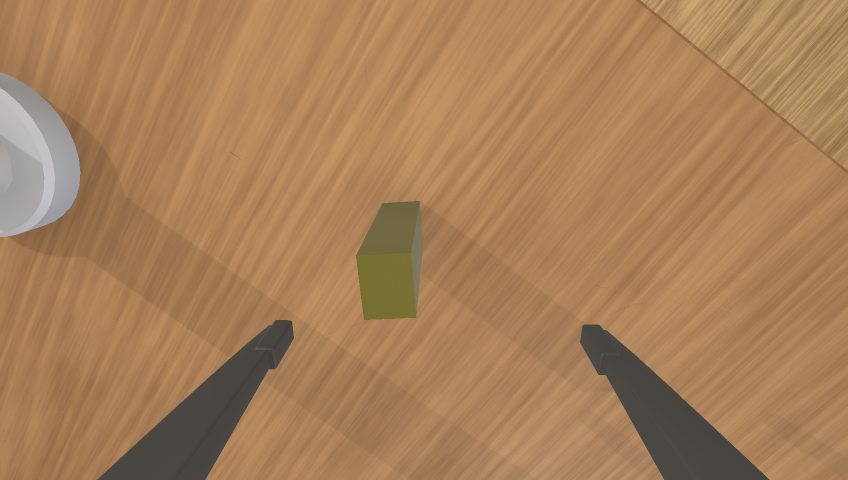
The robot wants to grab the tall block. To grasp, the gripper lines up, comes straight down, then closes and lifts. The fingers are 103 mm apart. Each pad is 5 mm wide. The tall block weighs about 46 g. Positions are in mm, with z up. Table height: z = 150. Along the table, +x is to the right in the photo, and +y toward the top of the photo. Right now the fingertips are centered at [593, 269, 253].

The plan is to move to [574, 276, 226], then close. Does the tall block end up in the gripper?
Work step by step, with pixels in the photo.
Open fingertips: [269, 281] and [516, 284]
Their height above the table: 76 mm
Way in: clear.
The fingers overlap it by 8 mm from their tips.
Width at the pads: 21 mm
Once gripped, the pads press on it head-on.
Weight: about 46 g
Center of mass: [396, 250], 2 mm horizontally from the middle of where it's gripped
The pads can hold that.
Answer: Yes.

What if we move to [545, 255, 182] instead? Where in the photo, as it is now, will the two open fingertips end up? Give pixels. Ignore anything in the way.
[251, 281] and [444, 283]

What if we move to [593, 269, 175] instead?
[340, 253] and [533, 254]
